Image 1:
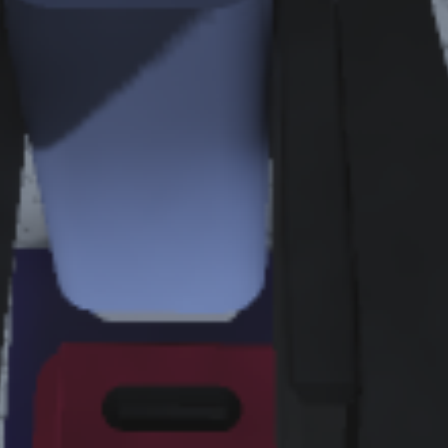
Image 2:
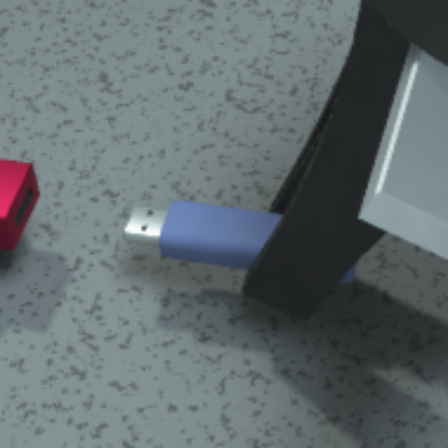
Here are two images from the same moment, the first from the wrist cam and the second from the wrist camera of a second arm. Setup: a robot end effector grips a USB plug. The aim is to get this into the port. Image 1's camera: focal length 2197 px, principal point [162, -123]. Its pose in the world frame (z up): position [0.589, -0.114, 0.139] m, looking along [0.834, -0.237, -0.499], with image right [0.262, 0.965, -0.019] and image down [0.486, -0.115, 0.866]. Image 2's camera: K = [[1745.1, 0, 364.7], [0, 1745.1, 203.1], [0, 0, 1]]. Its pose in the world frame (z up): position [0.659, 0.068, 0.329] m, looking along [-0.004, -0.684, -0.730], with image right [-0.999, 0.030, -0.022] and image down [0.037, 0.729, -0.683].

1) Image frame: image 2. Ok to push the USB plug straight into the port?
Yes. It's lined up and straight, so push it straight in.
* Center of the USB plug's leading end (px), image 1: [165, 301]
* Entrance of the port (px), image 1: [171, 408]
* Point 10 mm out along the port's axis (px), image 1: [168, 358]
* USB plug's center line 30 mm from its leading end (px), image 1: [145, 66]
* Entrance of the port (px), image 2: [24, 206]
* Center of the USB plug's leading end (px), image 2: [130, 222]
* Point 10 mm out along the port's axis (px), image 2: [76, 214]
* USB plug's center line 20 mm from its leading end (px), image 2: [238, 238]
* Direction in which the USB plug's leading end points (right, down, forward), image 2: [-0.98, -0.14, 0.16]
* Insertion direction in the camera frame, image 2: [-0.98, -0.14, 0.16]
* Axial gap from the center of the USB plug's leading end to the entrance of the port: 20.1 mm
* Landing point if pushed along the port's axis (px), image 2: [24, 206]
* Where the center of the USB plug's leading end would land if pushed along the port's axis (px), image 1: [172, 408]
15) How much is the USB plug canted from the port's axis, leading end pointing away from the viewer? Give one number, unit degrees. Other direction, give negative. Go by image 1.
0
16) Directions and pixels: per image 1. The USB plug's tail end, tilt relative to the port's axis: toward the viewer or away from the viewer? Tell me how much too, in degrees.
0 deg
